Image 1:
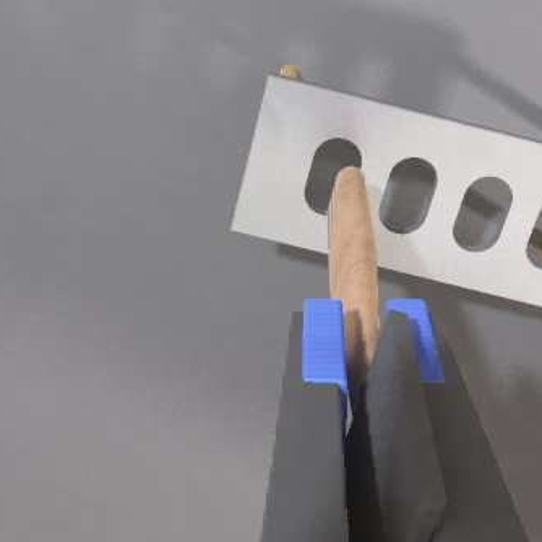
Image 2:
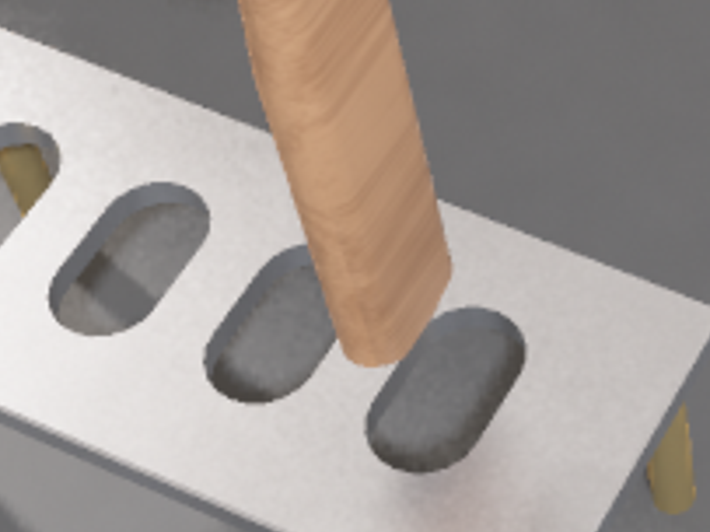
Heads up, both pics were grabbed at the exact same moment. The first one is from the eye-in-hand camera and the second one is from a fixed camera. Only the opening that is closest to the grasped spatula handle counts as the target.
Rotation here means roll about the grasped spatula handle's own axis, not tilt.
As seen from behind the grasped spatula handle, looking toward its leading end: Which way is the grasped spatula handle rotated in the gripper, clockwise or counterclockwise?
clockwise
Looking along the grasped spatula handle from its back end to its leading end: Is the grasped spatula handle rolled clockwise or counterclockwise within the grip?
clockwise
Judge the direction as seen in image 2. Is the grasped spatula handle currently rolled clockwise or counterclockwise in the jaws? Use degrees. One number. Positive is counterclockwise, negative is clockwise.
-15
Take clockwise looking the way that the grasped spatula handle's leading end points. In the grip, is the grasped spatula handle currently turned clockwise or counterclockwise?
clockwise
